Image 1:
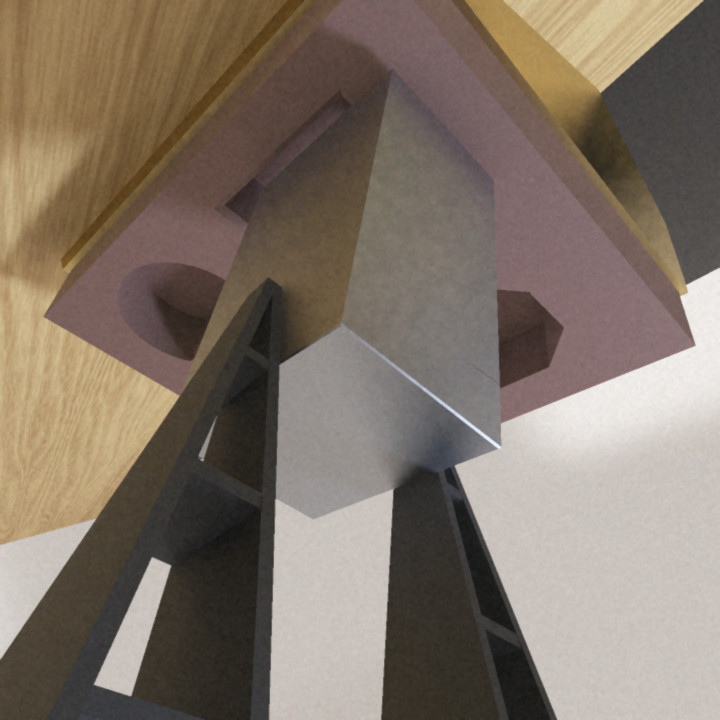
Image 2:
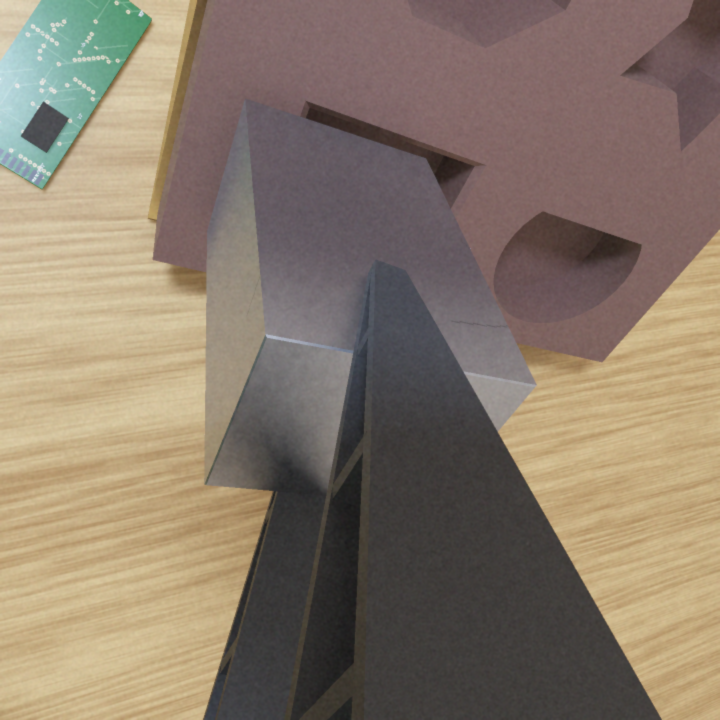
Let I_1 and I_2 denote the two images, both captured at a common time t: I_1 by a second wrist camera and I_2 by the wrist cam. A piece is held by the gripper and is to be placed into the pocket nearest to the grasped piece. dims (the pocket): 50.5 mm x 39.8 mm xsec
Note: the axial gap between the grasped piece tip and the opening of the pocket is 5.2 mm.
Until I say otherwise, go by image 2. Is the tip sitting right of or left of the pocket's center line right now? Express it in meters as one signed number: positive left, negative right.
0.014

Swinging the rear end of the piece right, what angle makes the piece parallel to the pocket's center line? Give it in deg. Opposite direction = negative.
1

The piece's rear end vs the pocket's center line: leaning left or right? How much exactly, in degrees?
left, 1 degree

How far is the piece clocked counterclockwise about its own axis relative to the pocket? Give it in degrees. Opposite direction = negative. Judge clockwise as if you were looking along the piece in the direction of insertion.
1

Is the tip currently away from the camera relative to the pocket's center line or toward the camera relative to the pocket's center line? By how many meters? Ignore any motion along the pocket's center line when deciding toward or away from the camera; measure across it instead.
toward, 0.011 m

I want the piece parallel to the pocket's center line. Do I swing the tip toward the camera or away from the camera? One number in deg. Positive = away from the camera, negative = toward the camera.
1

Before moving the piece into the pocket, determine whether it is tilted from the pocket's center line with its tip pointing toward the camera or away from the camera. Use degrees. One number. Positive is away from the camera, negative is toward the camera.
-1

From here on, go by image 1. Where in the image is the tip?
x=374, y=184

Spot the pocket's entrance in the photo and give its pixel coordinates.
x=329, y=205

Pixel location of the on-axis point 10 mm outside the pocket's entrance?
x=324, y=227

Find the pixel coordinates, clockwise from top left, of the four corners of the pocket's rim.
x=222, y=208, x=340, y=99, x=442, y=202, x=320, y=286

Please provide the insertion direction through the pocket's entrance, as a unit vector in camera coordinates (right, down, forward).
[0.11, -0.76, 0.64]

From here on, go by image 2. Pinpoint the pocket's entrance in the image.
x=368, y=205

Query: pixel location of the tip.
x=314, y=194

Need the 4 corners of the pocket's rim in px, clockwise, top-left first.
x=310, y=110, x=476, y=169, x=414, y=279, x=263, y=240

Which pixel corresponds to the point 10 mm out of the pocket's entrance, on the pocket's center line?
x=375, y=223

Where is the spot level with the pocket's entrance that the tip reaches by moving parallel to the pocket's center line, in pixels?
x=312, y=185

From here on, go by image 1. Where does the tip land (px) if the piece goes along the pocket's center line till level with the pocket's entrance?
x=375, y=172

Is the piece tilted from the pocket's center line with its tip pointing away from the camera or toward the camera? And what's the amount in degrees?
away, 1 degree

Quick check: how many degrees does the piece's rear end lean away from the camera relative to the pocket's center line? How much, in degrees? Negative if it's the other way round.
-1

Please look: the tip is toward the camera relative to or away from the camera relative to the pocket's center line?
toward

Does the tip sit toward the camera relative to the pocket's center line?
yes
